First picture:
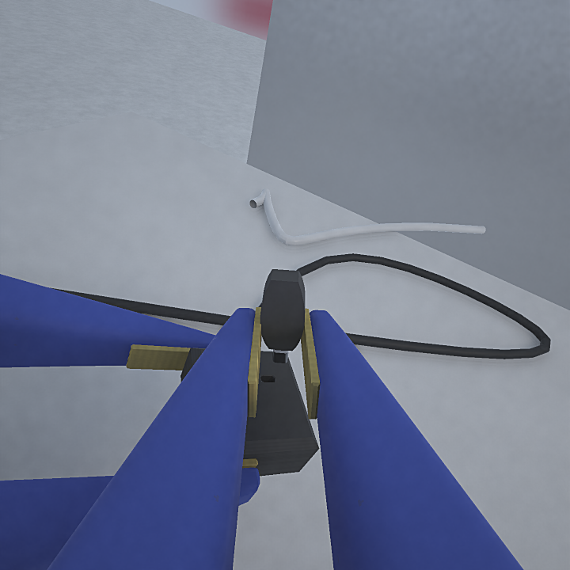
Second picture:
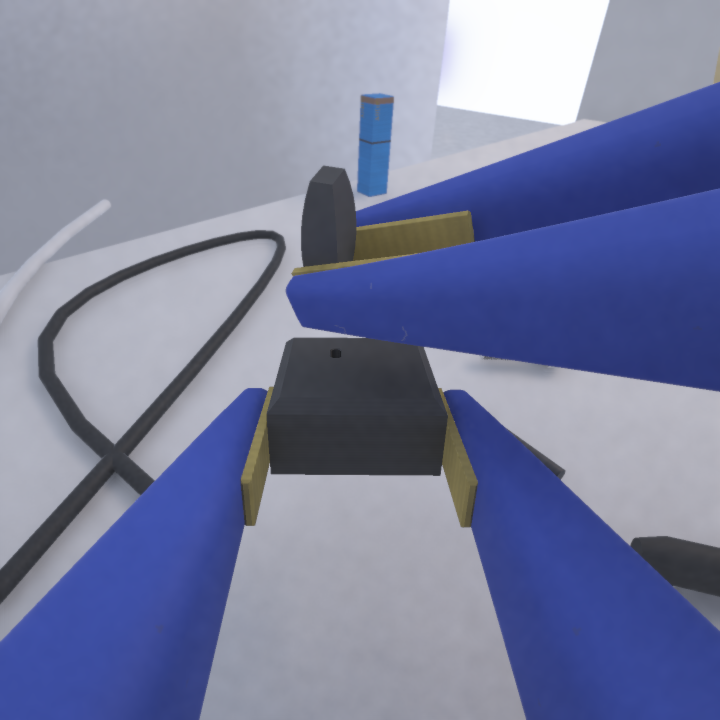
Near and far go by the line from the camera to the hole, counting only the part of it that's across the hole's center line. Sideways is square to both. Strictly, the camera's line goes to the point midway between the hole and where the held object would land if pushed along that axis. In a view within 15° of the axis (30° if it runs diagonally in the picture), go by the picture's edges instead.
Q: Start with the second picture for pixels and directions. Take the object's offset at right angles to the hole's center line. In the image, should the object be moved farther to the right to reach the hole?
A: Yes
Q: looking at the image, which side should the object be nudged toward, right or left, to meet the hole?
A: right
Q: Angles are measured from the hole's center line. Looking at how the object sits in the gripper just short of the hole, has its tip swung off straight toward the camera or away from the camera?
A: Its tip has swung 20° away from the camera.
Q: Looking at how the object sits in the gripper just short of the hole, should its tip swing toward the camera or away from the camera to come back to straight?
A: Its tip should swing 20° toward the camera.
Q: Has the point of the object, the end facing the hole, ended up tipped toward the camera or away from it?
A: Away from it
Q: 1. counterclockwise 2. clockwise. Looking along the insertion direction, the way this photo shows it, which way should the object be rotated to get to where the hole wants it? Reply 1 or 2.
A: 1
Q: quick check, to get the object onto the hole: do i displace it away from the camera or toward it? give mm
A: toward the camera, 1.1 mm
